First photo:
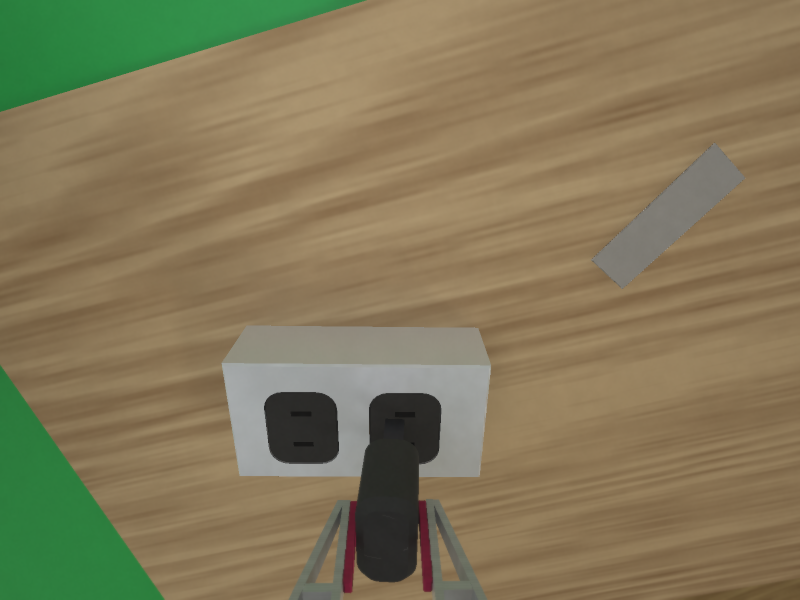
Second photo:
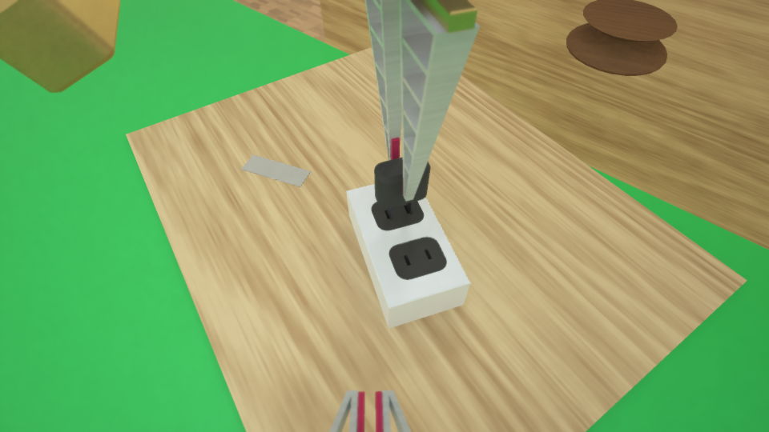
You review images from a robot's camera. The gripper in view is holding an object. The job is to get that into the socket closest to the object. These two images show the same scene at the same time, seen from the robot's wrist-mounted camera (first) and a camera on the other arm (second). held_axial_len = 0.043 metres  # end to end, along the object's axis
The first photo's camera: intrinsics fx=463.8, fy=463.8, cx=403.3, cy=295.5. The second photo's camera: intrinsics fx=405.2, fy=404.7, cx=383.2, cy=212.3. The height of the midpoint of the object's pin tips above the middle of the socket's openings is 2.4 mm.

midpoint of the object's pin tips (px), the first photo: (394, 435)
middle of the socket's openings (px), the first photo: (404, 430)
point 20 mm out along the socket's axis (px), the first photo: (405, 473)
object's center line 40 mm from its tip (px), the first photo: (386, 539)
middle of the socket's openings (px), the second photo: (397, 211)
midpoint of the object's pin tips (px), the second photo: (399, 213)
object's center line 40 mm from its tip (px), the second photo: (402, 169)
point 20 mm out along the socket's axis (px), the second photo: (398, 190)
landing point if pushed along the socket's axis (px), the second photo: (399, 215)
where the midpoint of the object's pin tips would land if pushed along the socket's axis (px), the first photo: (394, 430)
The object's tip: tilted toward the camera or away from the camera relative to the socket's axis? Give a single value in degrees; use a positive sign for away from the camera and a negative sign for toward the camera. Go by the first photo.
0
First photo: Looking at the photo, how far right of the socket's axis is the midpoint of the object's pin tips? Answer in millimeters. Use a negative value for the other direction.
-3.4
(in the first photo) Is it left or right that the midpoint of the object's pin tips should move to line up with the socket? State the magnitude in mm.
right, 3.4 mm
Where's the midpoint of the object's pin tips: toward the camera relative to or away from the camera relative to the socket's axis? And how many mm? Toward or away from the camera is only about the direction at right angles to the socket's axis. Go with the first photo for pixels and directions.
away, 0.3 mm
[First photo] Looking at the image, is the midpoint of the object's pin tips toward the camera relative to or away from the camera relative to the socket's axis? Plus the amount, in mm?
away, 0.3 mm
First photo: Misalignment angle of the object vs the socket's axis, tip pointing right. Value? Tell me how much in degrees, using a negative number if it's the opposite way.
3
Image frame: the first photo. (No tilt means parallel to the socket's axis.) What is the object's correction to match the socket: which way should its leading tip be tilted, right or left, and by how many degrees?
Left, 3 degrees
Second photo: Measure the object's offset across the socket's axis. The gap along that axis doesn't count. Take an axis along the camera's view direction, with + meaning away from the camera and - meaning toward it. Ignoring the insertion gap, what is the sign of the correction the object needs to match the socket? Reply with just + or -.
+
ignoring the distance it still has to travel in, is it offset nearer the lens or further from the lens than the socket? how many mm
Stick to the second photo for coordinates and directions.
nearer the lens, 3.0 mm
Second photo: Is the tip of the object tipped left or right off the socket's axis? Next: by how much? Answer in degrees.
left, 1°
